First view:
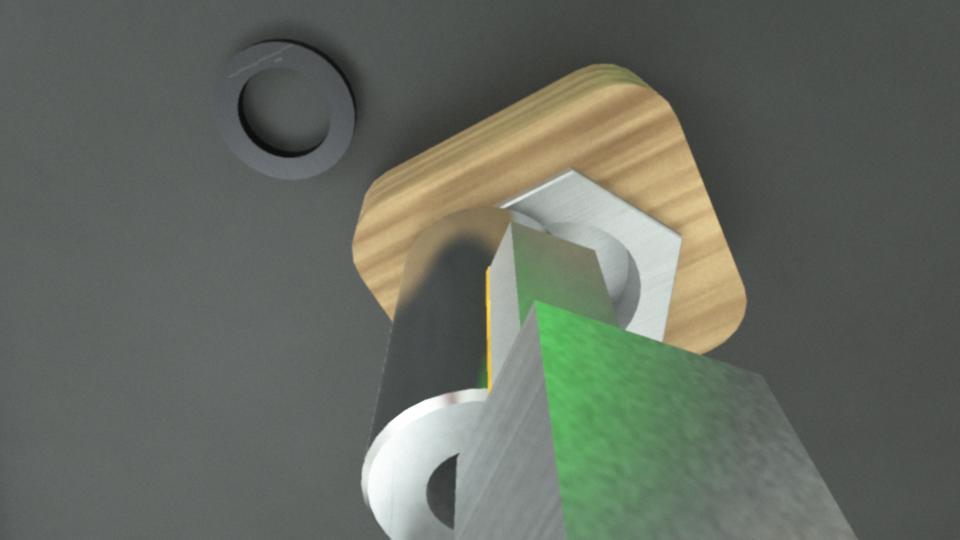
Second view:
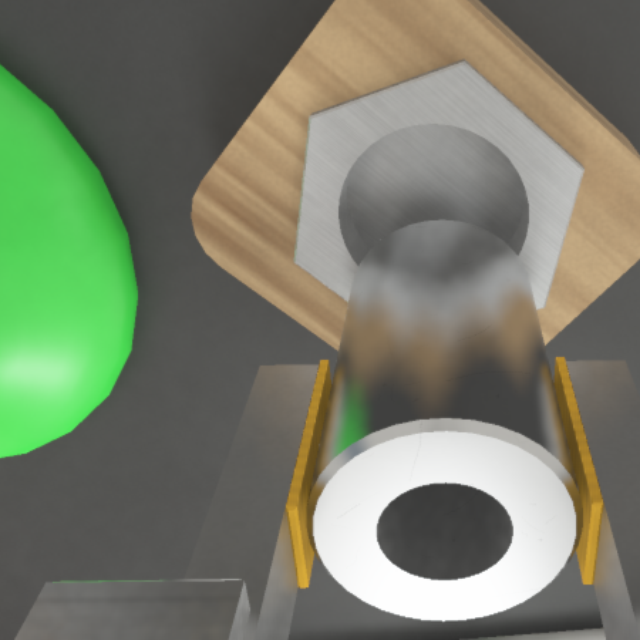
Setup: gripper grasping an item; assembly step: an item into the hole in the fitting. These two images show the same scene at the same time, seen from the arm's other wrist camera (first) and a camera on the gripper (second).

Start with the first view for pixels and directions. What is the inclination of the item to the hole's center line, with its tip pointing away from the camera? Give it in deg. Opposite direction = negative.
-1
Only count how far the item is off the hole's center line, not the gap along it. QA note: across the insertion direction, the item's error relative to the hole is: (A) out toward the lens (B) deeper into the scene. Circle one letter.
A
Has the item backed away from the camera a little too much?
No
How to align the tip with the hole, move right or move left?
Right
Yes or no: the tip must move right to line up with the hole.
Yes
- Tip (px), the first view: [485, 283]
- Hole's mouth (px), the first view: [560, 296]
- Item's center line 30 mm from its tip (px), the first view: [487, 378]
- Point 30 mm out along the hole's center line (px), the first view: [587, 388]
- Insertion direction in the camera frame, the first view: [-0.05, -0.47, 0.88]
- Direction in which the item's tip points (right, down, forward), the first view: [0.00, -0.48, 0.87]
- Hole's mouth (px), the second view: [433, 218]
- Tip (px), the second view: [441, 303]
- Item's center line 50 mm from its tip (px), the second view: [444, 511]
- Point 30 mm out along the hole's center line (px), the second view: [424, 299]
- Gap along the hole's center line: 1.7 mm
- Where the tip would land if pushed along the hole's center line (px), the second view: [441, 299]
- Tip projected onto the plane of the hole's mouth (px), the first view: [485, 279]
